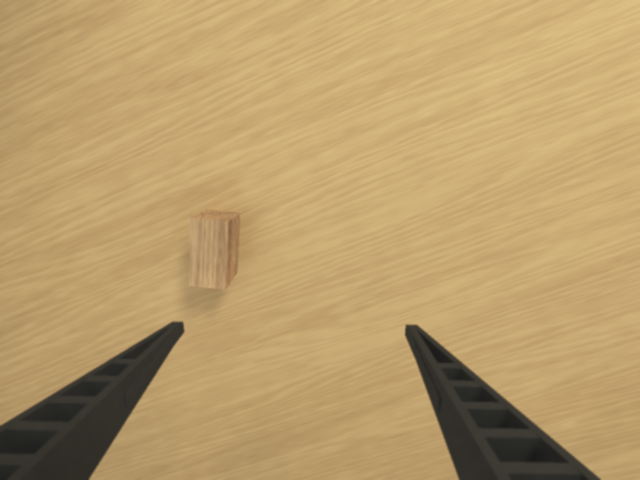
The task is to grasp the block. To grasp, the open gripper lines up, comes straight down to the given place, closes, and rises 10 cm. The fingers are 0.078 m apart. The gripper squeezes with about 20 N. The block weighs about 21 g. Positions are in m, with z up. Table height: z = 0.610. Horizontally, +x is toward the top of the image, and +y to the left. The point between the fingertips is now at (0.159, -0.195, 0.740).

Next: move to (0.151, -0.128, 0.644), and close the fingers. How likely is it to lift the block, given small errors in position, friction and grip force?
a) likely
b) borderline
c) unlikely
c

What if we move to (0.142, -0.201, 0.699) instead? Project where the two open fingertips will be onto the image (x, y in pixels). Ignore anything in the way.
(235, 313) and (394, 315)

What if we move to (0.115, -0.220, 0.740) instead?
(260, 428) and (461, 431)

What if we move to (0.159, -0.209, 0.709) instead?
(243, 289) and (418, 291)

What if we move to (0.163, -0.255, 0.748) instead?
(353, 329) and (595, 332)

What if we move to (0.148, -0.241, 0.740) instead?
(313, 355) and (530, 358)

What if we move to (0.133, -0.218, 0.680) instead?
(275, 311) and (417, 312)

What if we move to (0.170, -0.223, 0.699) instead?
(277, 259) and (446, 260)

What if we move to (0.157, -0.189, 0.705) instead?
(202, 290) and (372, 292)
